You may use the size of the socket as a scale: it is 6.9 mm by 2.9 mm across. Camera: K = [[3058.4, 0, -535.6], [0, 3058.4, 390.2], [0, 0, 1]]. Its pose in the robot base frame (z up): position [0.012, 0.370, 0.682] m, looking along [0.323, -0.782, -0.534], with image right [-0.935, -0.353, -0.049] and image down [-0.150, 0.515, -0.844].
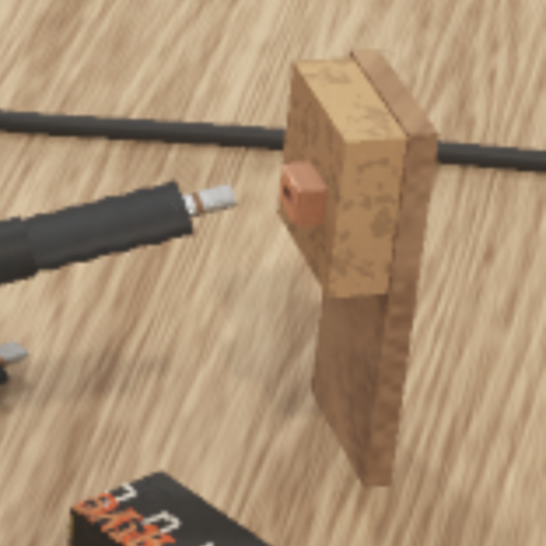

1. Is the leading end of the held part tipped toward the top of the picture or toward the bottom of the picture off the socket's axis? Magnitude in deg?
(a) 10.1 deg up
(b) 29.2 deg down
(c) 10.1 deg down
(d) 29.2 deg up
a

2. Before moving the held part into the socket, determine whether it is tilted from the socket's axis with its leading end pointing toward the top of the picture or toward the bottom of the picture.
Up

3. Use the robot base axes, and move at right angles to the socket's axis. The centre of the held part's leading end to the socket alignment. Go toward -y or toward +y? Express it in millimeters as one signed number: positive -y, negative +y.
0

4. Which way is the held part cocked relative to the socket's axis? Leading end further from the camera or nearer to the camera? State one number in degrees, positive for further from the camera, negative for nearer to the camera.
-6.7

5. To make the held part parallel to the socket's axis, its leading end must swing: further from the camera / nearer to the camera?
Further

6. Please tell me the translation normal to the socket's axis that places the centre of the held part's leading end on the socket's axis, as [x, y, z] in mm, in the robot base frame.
[0.2, -0.4, -1.2]

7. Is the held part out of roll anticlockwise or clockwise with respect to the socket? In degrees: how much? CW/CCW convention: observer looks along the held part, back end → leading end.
Unclear from this view: probably between 51.0 deg clockwise and 2.0 deg anticlockwise. A closer look or another angle would help.

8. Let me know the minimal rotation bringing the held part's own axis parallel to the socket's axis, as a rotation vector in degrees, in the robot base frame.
[5, -11, 1]

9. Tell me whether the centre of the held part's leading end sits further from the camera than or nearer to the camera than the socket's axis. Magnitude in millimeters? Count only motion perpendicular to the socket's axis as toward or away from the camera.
Hard to tell from this view: somewhere between 9 mm nearer and 2 mm further. A closer look or another angle would help.
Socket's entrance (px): (288, 195)
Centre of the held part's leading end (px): (233, 195)
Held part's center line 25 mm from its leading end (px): (117, 223)
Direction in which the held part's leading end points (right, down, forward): [0.97, -0.24, -0.10]

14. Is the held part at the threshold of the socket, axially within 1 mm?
No
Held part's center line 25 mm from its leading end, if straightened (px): (117, 203)
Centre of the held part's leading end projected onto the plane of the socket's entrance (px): (289, 191)
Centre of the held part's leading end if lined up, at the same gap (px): (232, 199)
